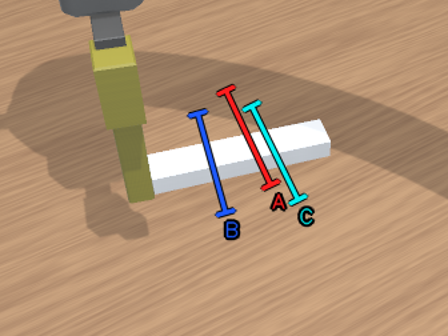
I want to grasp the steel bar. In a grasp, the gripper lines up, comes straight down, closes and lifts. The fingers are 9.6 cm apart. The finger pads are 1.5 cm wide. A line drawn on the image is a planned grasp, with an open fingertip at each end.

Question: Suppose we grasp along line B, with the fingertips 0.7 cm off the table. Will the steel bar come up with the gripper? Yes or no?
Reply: Yes
